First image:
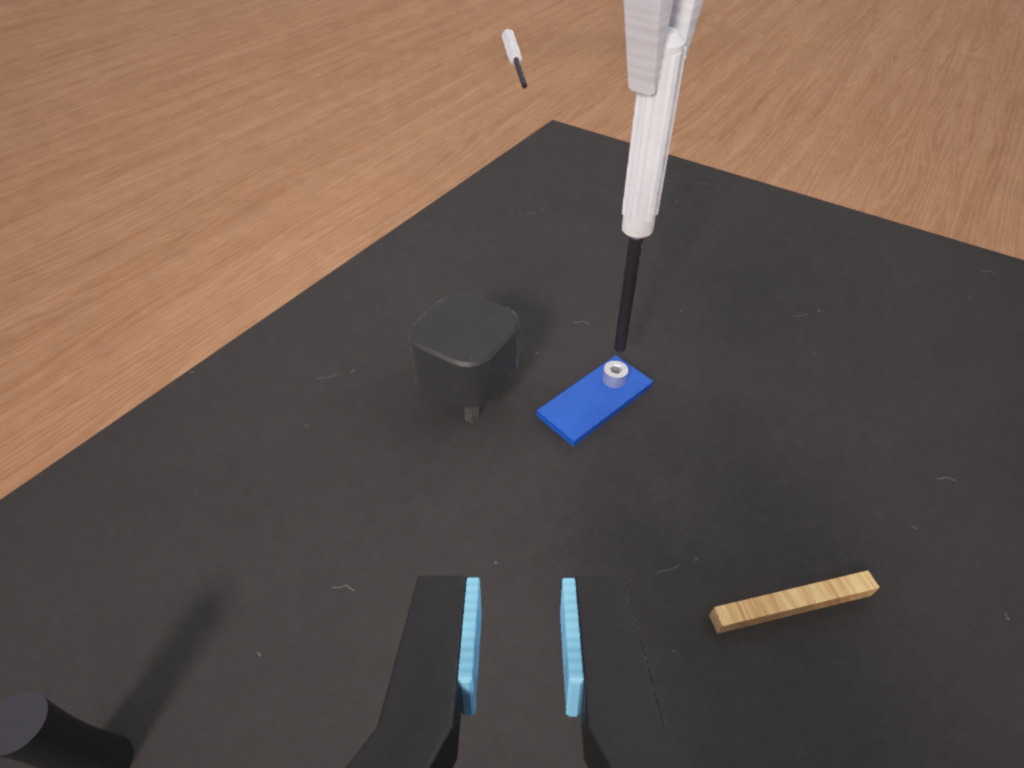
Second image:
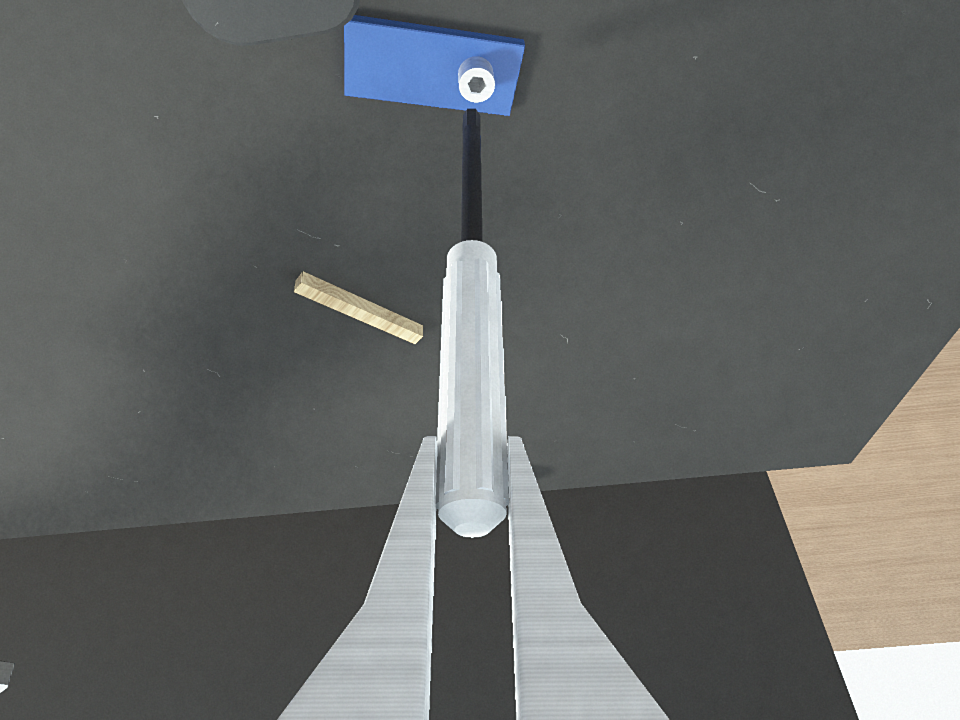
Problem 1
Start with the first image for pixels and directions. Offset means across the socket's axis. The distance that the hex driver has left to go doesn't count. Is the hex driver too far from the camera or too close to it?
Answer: Too close to the camera, by 3 mm.

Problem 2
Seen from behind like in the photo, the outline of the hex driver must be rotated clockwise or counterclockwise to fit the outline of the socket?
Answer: clockwise

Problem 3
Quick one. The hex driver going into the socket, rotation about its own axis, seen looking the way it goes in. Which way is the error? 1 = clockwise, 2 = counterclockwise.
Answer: 2

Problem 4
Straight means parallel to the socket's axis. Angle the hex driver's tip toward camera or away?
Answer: toward

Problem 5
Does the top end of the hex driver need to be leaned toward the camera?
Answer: No

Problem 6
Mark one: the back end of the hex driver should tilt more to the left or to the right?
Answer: right

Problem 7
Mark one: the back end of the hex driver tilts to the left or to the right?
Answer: left

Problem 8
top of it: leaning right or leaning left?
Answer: left
